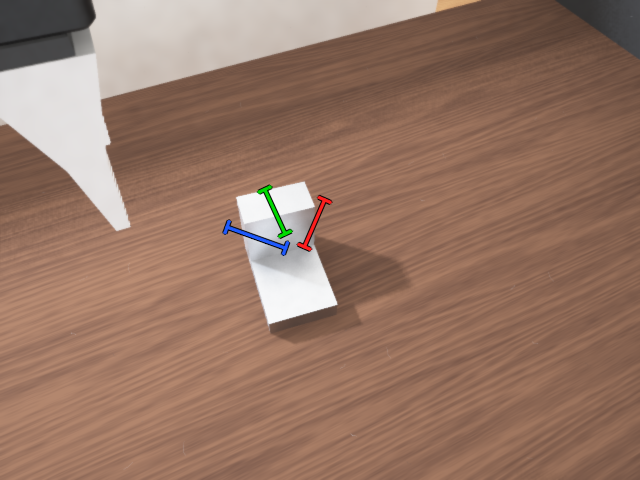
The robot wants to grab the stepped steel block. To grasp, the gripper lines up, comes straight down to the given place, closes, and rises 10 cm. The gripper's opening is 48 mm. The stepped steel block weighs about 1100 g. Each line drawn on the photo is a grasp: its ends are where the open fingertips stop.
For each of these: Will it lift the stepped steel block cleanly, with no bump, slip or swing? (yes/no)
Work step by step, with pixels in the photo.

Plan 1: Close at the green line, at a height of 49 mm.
Open fingertips: [264, 189] and [285, 233]
Way in: clear.
The fingers overlap it by 17 mm from their tips.
Width at the pads: 26 mm
Once gripped, the pads press on it head-on.
Weight: about 1100 g
Center of mass: [283, 249], 13 mm horizontally from the middle of where it's gripped
The pads can hold that.
Answer: yes
